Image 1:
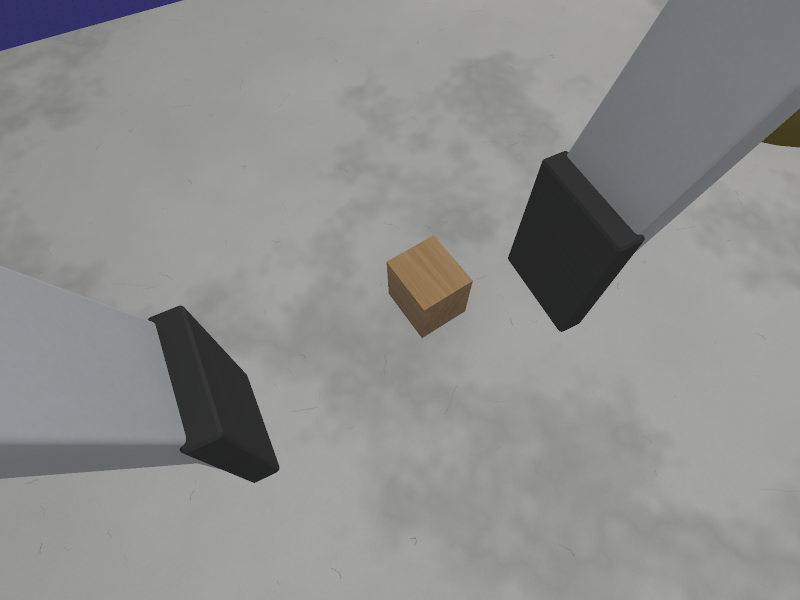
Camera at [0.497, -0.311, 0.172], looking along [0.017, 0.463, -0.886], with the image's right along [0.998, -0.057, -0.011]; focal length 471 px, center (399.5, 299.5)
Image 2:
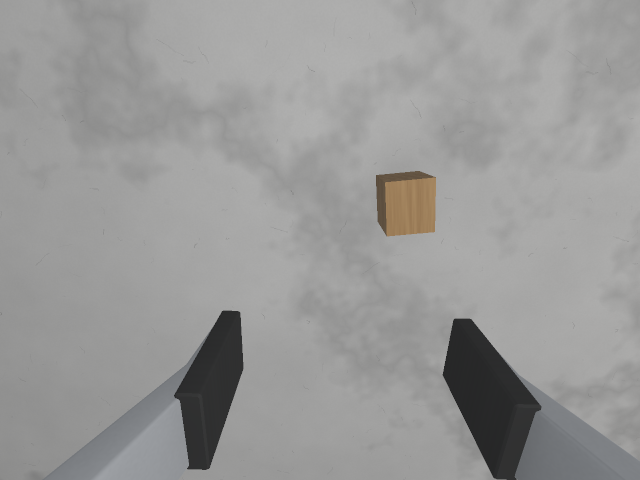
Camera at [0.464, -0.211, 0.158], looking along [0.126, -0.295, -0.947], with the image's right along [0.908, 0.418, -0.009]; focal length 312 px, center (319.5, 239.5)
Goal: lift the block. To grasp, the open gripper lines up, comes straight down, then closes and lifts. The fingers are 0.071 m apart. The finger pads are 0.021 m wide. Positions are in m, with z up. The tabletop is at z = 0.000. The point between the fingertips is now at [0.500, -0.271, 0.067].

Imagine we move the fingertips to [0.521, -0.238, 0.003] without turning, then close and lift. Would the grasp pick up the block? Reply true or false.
true

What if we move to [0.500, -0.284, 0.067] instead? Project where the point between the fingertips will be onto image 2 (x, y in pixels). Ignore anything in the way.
[328, 372]

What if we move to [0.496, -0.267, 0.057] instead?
[338, 315]

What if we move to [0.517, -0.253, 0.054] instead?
[404, 301]

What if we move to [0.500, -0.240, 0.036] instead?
[372, 239]

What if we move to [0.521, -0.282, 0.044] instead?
[374, 347]

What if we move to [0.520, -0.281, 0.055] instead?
[377, 361]

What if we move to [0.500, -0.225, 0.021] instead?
[384, 198]

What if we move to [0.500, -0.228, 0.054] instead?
[396, 226]
